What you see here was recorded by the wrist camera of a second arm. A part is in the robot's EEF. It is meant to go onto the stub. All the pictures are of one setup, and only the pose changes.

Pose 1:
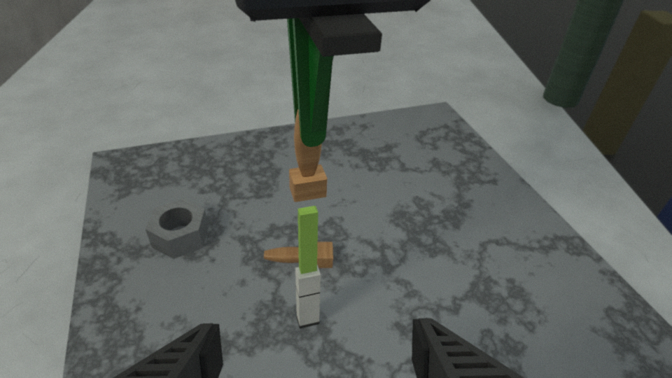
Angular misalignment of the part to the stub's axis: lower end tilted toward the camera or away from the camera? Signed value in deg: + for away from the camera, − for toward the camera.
0

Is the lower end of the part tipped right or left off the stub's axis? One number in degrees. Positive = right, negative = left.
0

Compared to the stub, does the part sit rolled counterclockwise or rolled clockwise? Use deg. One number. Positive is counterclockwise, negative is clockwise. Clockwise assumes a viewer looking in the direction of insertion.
0

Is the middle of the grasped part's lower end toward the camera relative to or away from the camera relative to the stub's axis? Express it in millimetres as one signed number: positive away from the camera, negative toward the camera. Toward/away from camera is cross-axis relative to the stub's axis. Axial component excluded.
0.0
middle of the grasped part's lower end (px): (307, 192)
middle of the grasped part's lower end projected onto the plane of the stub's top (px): (307, 208)
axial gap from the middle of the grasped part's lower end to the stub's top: 11.3 mm

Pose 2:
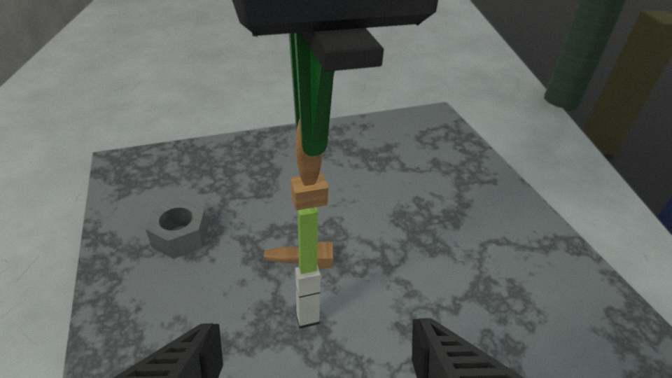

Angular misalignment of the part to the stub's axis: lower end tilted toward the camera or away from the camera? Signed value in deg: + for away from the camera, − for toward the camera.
0

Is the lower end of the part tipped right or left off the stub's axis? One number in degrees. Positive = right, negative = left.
0

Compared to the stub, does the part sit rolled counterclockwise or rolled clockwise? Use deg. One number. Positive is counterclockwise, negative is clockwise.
0

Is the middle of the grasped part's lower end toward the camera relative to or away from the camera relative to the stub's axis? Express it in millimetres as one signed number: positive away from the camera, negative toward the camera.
-2.3
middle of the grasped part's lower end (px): (309, 200)
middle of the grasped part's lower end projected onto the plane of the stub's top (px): (309, 211)
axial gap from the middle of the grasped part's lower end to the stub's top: 7.9 mm

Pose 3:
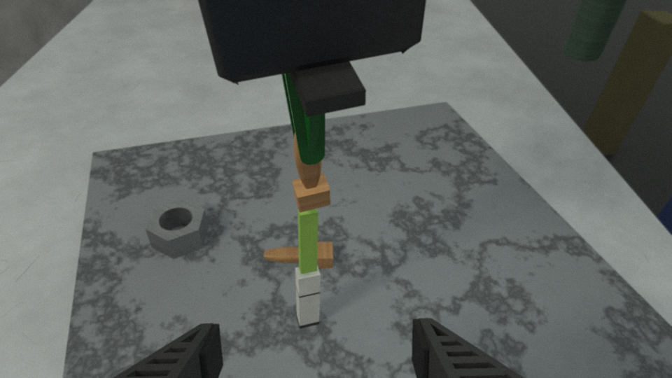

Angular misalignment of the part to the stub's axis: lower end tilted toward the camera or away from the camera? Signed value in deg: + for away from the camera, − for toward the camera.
7

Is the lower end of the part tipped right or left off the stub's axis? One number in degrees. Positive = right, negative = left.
4

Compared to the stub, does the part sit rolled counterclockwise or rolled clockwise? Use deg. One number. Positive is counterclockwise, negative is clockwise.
0

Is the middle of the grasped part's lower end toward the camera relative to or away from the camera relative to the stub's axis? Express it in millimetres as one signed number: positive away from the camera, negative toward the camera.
0.4
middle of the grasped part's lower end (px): (312, 200)
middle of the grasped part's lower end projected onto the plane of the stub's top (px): (312, 208)
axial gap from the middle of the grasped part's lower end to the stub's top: 5.4 mm

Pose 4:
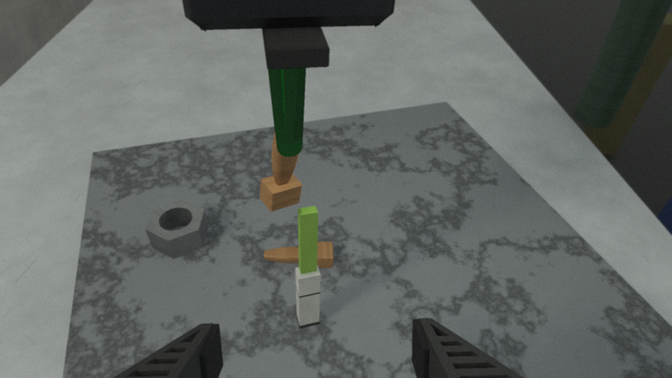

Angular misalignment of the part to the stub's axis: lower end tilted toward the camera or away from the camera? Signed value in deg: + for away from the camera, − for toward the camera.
-1

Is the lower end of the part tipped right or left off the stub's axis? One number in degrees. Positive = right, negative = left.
-8

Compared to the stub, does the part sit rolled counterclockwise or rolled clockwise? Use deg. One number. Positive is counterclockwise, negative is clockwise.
19

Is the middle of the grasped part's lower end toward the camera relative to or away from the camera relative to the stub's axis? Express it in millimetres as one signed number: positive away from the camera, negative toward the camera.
-3.0
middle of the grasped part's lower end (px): (279, 200)
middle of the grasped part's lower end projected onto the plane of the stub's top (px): (280, 213)
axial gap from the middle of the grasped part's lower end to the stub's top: 9.1 mm

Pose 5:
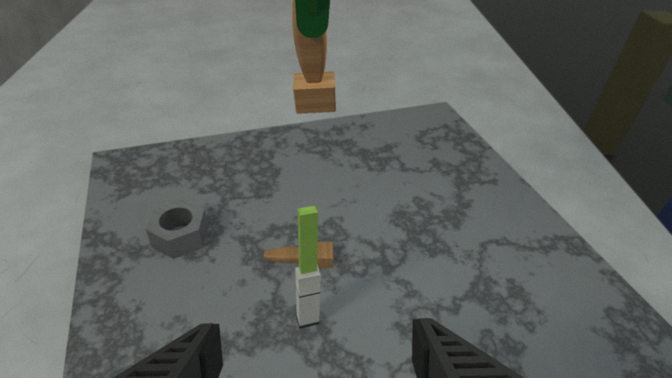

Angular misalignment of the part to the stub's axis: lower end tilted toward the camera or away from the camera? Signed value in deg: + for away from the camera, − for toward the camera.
4

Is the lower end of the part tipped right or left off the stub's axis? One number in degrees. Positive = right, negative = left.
5

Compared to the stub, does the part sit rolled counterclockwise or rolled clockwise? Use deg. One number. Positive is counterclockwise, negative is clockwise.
-15

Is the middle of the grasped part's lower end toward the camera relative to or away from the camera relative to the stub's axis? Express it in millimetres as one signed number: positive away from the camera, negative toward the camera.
-3.8
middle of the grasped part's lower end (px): (316, 104)
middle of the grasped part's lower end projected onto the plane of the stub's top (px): (314, 213)
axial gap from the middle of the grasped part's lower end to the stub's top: 62.8 mm

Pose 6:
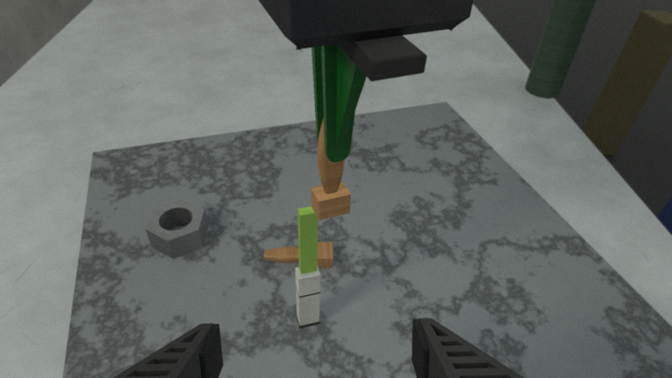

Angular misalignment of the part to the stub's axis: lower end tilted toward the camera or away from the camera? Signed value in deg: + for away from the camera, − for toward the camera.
-6

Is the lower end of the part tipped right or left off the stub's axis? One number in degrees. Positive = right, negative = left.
1

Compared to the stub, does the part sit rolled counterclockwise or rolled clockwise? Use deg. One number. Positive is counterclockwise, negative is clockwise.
5

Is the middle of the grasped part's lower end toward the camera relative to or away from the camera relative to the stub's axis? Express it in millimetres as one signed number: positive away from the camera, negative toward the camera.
-6.9
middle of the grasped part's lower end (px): (330, 210)
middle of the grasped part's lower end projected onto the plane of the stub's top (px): (330, 218)
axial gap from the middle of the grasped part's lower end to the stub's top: 6.0 mm

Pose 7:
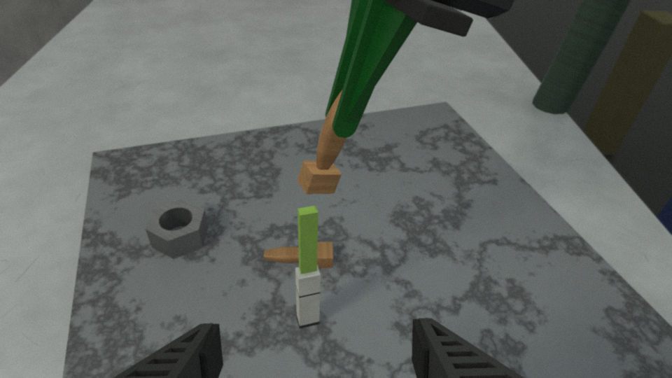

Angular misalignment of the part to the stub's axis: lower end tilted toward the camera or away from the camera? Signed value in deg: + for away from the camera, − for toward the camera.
-9

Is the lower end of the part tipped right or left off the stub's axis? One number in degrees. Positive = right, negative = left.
-16

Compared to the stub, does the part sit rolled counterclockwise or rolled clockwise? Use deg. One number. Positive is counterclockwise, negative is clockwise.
10

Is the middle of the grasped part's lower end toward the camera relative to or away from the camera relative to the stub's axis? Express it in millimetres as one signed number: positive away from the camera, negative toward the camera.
1.1
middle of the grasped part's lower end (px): (315, 187)
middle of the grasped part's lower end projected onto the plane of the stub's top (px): (315, 207)
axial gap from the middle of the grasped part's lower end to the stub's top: 13.7 mm

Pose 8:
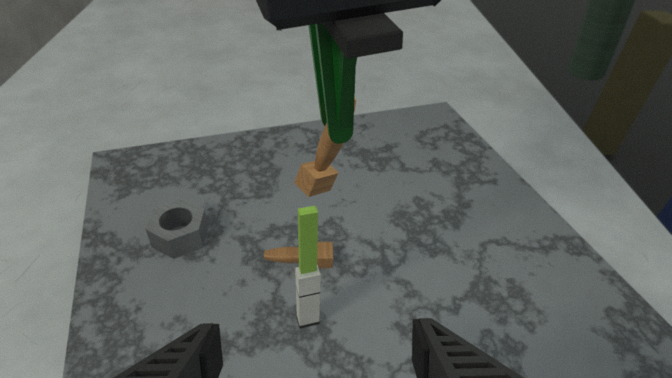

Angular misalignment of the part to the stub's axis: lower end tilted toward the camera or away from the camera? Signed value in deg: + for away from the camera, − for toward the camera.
-5

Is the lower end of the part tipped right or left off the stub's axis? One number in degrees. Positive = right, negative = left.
-19

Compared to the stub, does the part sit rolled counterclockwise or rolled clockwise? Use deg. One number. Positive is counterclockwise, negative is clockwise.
27

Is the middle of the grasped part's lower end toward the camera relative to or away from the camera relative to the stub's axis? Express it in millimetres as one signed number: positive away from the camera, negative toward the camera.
3.4
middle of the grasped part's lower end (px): (312, 186)
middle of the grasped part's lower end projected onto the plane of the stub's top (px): (312, 204)
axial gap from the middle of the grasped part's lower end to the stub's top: 11.8 mm
